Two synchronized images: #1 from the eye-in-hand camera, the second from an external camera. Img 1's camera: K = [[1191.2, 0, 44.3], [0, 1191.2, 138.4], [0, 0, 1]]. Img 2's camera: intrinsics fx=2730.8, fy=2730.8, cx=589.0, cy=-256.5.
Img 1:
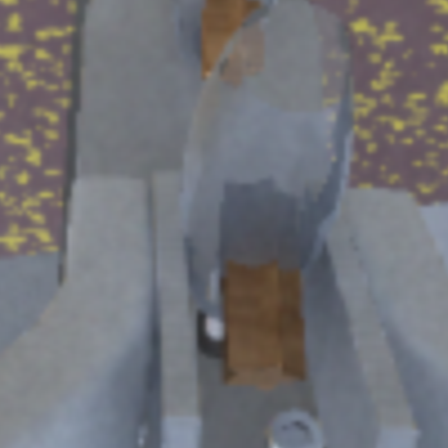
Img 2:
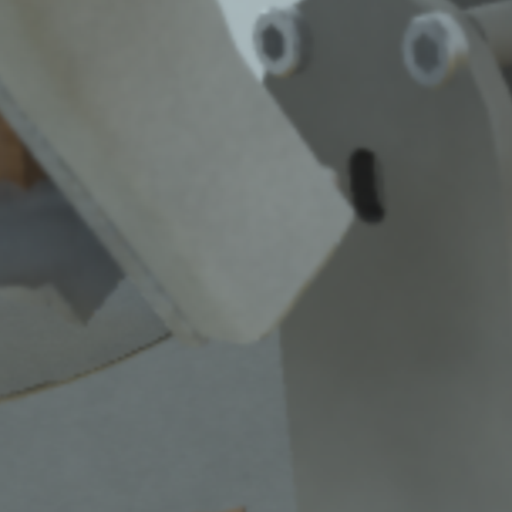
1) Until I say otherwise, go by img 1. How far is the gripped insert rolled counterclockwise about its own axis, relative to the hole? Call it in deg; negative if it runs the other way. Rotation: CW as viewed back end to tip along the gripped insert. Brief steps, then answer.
Across its tip, its midline runs from [204, 315] to [234, 316]
Matched to the hole, that would run from [204, 315] to [234, 316]
So it's rolled about 0°
=> 0
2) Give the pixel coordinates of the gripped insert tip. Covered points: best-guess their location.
[219, 315]
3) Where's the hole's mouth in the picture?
[215, 330]
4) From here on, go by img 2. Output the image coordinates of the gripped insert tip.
[328, 197]
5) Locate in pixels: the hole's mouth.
[367, 186]
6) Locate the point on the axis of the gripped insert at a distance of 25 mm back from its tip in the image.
[62, 271]
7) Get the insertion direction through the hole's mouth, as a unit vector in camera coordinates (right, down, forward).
[0.68, -0.10, 0.72]
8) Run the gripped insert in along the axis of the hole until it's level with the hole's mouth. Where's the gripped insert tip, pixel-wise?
[367, 186]
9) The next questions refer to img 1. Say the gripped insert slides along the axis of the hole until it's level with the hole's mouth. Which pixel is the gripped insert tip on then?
[215, 330]
